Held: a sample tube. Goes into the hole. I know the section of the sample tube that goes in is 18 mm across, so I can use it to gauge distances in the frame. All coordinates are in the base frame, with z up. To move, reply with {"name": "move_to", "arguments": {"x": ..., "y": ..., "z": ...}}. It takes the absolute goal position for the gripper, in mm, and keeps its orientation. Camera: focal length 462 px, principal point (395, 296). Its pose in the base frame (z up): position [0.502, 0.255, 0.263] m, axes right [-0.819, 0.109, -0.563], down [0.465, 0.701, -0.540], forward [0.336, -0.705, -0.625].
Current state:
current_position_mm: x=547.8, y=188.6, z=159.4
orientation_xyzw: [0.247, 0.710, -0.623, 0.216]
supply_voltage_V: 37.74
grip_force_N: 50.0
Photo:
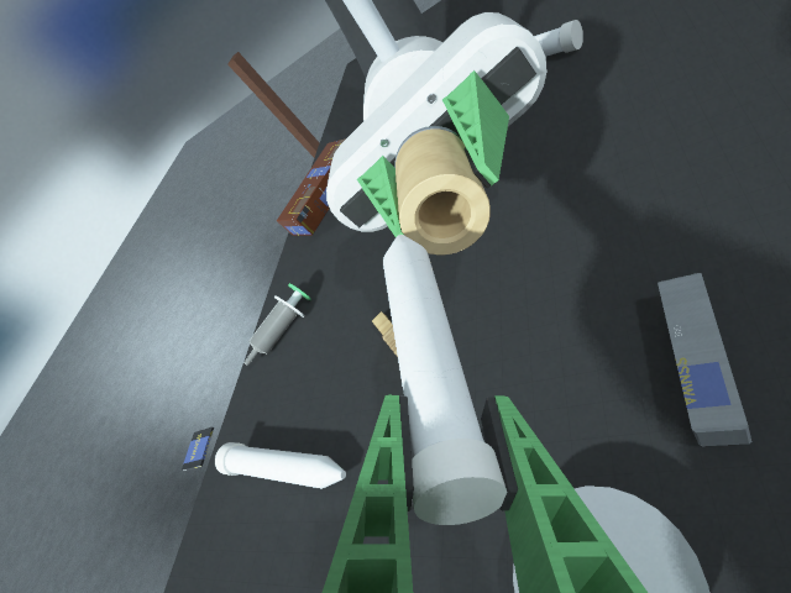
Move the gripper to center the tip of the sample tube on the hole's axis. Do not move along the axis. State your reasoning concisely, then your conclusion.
Now at x=547.8, y=188.6, z=159.4
Move by x=-19.7, y=0.5, z=-3.4
x: 547.8 - 19.7 = 528.1
y: 188.6 + 0.5 = 189.1
z: 159.4 - 3.4 = 156.0
Answer: {"name": "move_to", "arguments": {"x": 528.1, "y": 189.1, "z": 156.0}}
